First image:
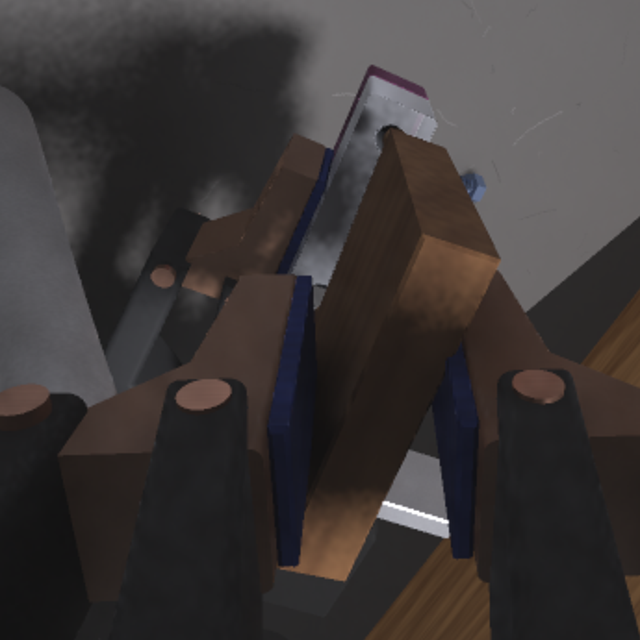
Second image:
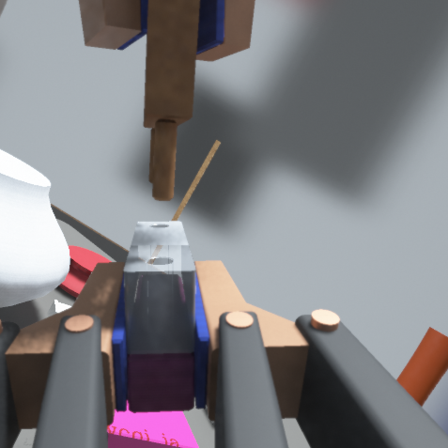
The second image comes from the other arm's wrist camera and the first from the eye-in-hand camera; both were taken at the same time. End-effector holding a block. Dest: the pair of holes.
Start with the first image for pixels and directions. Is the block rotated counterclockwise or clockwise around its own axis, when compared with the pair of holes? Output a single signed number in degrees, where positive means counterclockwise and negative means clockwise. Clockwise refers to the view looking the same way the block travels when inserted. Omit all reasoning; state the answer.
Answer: +3
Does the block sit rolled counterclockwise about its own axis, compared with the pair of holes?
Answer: yes
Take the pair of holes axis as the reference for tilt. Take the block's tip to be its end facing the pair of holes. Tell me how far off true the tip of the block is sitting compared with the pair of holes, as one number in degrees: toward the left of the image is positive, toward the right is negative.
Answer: 3°
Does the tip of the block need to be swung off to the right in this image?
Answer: Yes.
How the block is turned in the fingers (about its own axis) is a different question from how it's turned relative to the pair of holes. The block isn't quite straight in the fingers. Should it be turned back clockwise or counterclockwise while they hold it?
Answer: It should be turned back counterclockwise, 22 degrees.
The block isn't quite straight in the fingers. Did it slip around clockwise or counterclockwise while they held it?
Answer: It slipped around clockwise, 22 degrees.
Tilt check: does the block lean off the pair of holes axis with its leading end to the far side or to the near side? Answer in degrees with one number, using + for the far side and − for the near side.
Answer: -1
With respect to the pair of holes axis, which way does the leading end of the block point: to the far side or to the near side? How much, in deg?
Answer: 1 degree to the near side
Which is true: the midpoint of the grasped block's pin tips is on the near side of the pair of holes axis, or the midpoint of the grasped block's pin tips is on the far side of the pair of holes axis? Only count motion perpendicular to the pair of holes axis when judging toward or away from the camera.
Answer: near side
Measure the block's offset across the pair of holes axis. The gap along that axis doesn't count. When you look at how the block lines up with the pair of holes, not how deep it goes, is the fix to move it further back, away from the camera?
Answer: Yes
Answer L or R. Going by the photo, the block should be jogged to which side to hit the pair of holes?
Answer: L
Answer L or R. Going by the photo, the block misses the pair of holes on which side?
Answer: R
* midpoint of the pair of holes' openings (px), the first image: (353, 221)
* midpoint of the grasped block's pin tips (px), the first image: (358, 230)
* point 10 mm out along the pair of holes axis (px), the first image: (352, 242)
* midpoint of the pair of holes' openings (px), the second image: (159, 240)
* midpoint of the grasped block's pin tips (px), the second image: (158, 190)
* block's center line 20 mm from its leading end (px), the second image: (162, 101)
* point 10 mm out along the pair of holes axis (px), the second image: (159, 197)
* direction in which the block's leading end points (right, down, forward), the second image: [-0.06, 0.97, 0.22]
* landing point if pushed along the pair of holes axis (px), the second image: (159, 237)
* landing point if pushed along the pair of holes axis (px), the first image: (359, 206)
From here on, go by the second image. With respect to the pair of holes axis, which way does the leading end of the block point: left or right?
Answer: left
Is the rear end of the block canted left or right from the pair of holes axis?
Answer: right
